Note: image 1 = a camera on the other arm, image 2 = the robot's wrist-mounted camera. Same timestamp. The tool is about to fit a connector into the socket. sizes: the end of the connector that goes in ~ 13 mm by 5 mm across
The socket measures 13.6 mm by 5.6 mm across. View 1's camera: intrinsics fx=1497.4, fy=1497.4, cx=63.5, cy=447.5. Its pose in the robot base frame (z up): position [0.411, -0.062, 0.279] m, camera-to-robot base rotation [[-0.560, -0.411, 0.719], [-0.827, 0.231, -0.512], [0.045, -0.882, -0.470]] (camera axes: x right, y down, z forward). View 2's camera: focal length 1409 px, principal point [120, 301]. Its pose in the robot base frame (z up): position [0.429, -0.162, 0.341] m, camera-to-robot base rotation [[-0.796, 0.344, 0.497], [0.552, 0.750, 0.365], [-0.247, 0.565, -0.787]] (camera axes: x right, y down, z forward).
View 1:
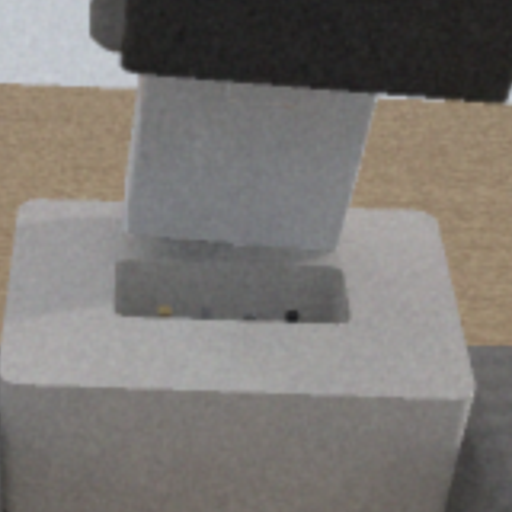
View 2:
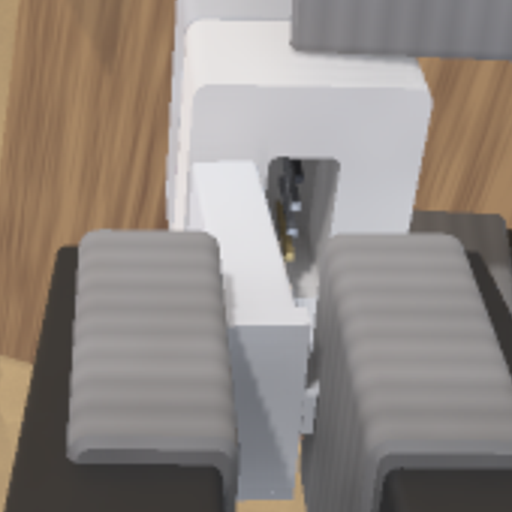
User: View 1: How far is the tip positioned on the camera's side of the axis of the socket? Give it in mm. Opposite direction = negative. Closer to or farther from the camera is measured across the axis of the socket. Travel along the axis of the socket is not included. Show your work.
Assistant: View 1: tip at [229, 221], socket at [230, 291]
View 2: tip at [219, 232], socket at [296, 230]
Let g be the gap along the axis, d the offset away from view 1's camera, and s the offset to the right in view 1
s ≈ -0.5 mm
In view 1 it looks 4.2 mm out along the axis: 0.8 g + 0.6 d = 4.2
In view 2 it looks -5.9 mm across the axis (right is positive): -0.94 d + 0.34 s = -5.9
Solving: g = 0.7 mm, d = 6.1 mm
Answer: -6.1

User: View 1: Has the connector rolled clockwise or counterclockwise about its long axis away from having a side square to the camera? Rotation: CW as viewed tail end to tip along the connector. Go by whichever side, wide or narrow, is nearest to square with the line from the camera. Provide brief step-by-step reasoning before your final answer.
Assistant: Across its tip, its midline runs from [123, 212] to [334, 230]
Square to the camera, that would run from [124, 202] to [335, 240]
So it's rolled about 9° counterclockwise
Answer: Counterclockwise

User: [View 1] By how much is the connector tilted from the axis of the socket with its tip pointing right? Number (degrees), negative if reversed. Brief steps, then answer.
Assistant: Tip at [229, 221]
10 mm back along its center line: [256, 78]
If it were straight, that would be at [243, 73]
The difference has a component of 14.2 px right
At about 17.83 px/mm, that's 14.2 / 17.83 = 0.8 mm
Its tail end leans asin(0.8 / 10) = 5° that way, so its tip points left
Answer: -5

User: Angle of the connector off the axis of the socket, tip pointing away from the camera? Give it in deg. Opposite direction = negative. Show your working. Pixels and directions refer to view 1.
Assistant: Tip at [229, 221]
10 mm back along its center line: [256, 78]
If it were straight, that would be at [243, 73]
The difference has a component of 3.1 px closer to the camera
At about 8.8 px/mm, that's 3.1 / 8.8 = 0.4 mm
Its tail end leans asin(0.4 / 10) = 2° that way, so its tip points farther from the camera
Answer: +2

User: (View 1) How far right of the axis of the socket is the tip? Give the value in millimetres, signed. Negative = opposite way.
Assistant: -0.5
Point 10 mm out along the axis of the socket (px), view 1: [245, 141]
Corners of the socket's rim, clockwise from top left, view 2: [269, 156], [341, 158], [321, 297], [254, 296]
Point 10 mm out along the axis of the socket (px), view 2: [310, 307]
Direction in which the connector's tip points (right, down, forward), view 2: [-0.05, -0.55, 0.83]
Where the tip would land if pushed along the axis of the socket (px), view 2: [219, 228]
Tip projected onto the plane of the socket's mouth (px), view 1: [228, 230]
